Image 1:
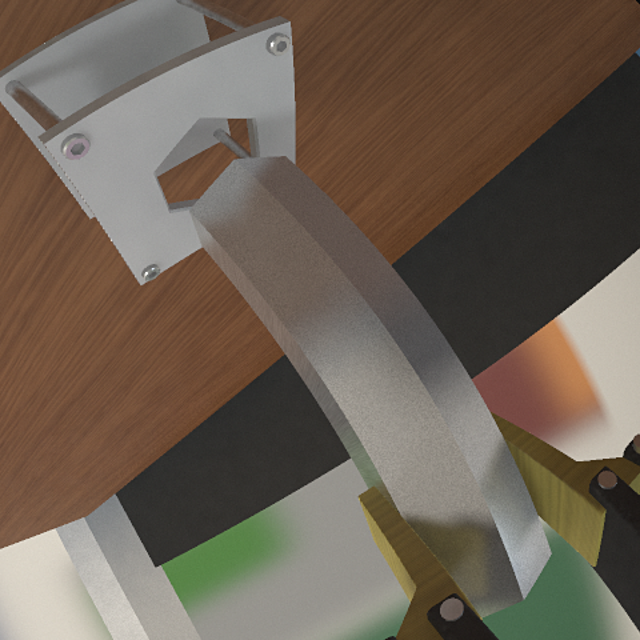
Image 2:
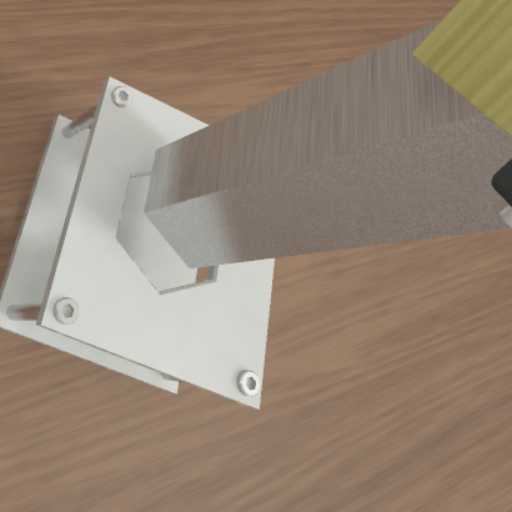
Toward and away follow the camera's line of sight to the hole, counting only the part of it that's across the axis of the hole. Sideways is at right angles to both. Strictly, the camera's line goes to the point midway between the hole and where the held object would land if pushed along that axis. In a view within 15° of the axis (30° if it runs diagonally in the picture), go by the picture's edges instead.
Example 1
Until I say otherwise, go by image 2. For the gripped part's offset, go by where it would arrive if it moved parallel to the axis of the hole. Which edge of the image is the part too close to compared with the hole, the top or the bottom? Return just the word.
top
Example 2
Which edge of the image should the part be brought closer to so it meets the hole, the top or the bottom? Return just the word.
bottom
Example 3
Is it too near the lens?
No
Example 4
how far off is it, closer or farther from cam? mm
farther, 2.4 mm
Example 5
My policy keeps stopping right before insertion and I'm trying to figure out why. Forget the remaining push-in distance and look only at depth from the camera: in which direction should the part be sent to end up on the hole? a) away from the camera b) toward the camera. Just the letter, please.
b
